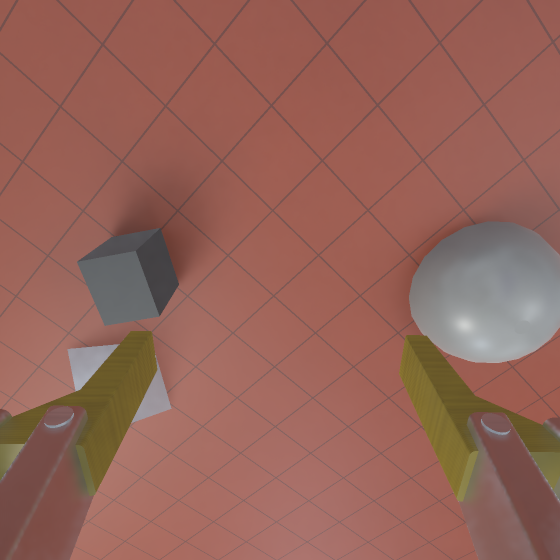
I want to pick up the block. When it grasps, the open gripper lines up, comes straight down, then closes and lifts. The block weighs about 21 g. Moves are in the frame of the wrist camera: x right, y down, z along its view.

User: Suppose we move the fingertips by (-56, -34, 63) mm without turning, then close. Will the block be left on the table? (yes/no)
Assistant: no

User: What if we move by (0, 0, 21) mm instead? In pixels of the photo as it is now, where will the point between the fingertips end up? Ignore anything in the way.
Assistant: (278, 340)

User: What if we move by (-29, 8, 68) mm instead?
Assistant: (214, 340)
